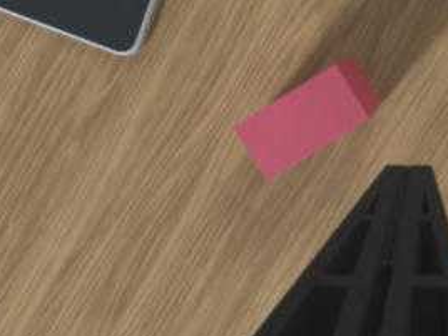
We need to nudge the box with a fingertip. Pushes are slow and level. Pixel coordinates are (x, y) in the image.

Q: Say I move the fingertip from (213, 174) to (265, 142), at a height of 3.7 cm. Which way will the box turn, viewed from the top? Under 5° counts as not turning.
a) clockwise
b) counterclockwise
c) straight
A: c

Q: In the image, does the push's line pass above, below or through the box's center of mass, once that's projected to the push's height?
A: Through it

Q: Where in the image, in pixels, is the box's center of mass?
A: (313, 114)

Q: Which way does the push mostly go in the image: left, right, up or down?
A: right
